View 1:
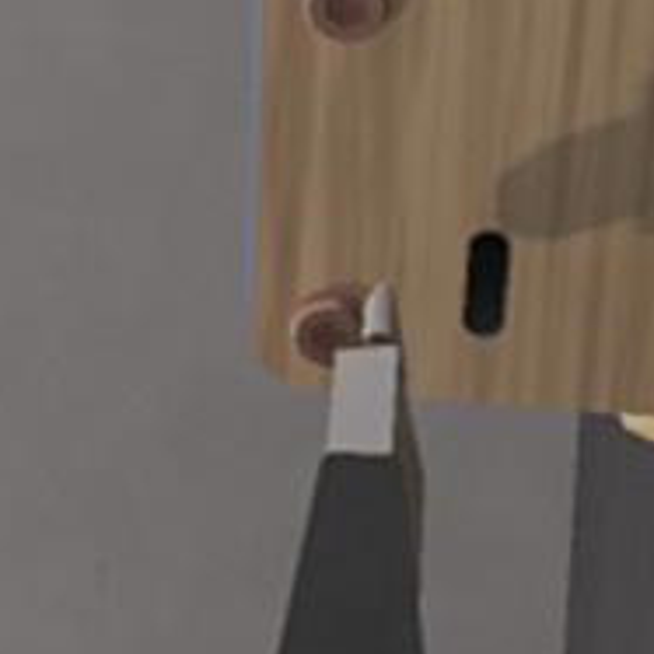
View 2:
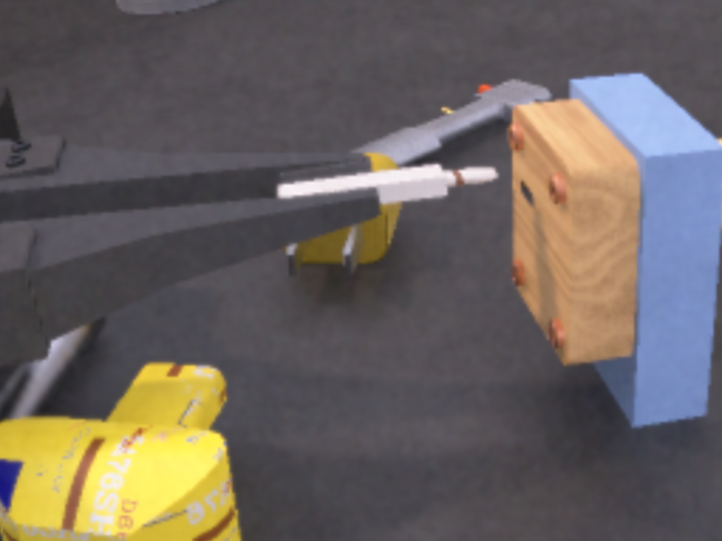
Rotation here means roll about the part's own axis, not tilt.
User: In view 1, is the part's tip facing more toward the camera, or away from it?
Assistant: Away
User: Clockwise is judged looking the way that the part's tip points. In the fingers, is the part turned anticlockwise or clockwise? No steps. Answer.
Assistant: Anticlockwise
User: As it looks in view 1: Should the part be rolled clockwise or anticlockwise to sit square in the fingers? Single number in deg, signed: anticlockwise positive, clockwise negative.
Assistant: -12
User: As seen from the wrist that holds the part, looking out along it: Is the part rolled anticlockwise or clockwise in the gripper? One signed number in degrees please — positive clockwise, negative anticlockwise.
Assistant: -12
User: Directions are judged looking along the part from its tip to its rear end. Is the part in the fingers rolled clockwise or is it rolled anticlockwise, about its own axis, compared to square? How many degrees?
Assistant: Clockwise, 12°
